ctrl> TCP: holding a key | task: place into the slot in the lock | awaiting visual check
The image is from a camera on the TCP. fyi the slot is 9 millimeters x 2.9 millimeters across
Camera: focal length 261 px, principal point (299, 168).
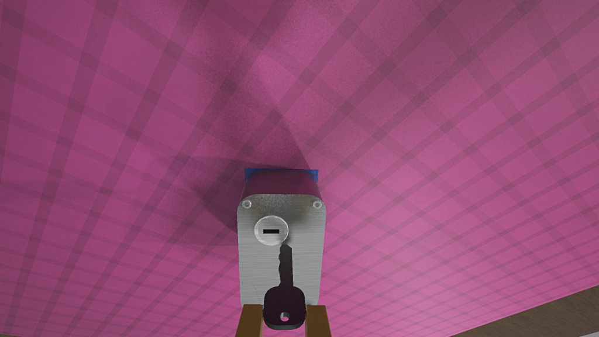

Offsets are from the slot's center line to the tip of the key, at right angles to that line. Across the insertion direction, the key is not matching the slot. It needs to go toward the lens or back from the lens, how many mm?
Toward the lens, 9.2 mm.
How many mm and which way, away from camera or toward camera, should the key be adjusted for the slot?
9.2 mm toward the camera.
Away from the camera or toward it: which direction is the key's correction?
Toward the camera.
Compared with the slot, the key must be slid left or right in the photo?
Left
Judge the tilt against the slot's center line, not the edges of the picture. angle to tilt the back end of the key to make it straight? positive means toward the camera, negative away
+9.5°
